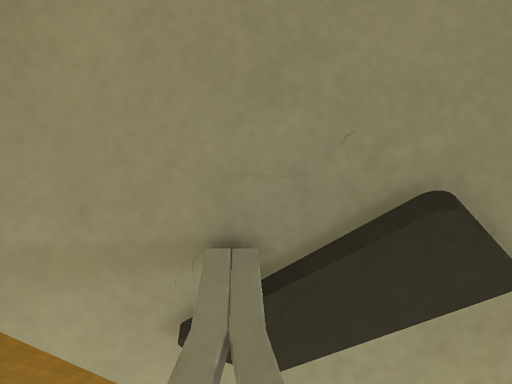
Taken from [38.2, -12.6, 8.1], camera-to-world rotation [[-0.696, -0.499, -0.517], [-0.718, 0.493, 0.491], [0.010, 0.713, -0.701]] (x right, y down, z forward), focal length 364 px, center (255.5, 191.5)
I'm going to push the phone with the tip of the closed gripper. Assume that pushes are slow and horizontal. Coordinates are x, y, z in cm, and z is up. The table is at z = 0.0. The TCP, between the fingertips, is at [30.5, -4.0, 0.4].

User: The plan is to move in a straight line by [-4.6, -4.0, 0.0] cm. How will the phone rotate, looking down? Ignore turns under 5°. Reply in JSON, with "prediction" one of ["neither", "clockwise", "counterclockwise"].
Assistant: {"prediction": "clockwise"}

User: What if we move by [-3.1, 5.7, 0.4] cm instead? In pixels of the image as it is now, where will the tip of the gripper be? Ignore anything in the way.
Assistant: [197, 340]

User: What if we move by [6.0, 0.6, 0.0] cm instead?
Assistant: [72, 190]
